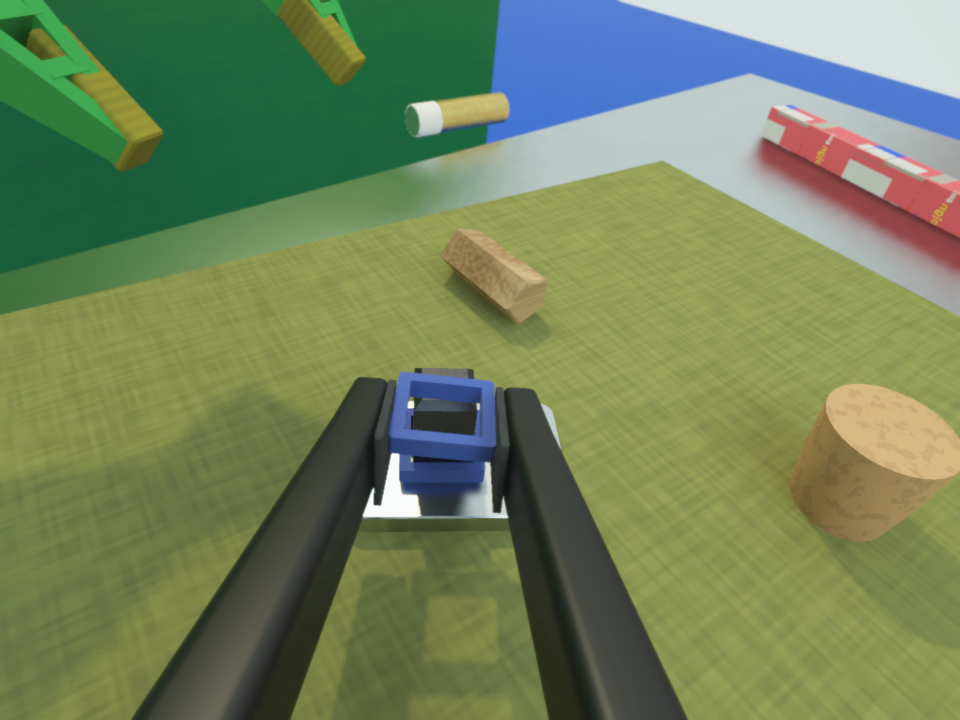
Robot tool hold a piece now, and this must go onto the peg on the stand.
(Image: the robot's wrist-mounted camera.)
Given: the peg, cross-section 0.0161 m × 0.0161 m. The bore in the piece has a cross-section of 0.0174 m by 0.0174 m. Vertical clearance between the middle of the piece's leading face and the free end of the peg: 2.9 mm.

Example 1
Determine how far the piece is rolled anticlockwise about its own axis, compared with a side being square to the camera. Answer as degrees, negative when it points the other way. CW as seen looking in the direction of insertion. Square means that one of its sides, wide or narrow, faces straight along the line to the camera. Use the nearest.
2
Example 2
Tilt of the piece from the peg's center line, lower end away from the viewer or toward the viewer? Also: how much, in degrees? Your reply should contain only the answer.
toward, 5°
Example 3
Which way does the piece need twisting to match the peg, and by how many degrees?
Counterclockwise, 4°
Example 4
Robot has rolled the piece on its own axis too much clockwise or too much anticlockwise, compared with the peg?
clockwise
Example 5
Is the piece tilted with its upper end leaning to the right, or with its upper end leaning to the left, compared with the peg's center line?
right
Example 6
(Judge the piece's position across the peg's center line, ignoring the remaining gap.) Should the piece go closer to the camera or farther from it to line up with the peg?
Farther
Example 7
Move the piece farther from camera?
Yes
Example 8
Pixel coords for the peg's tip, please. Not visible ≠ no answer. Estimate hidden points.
(445, 383)
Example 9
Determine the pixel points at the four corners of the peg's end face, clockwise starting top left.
(422, 367), (467, 368), (469, 400), (421, 399)
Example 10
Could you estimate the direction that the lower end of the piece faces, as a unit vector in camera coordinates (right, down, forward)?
[-0.13, 0.81, 0.58]
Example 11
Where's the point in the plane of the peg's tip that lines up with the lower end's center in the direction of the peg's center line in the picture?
(442, 431)
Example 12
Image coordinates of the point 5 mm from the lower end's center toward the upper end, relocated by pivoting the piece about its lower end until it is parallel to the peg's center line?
(444, 408)
